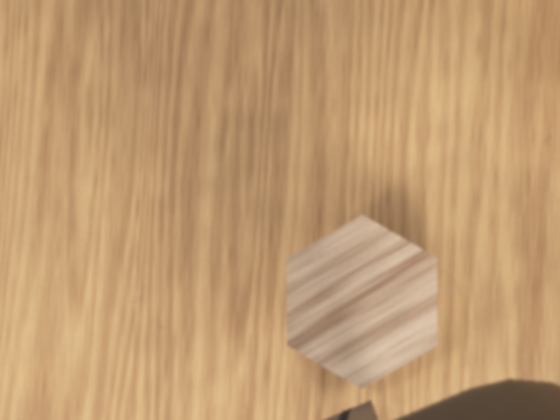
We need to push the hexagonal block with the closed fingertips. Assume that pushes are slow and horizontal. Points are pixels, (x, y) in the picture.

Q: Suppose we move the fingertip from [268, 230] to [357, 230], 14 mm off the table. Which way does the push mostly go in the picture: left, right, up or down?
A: right

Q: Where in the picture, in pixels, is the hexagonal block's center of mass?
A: [364, 299]

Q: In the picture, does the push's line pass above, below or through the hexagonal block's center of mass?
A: Above it

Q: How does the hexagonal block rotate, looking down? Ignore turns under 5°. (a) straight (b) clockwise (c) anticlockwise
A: b
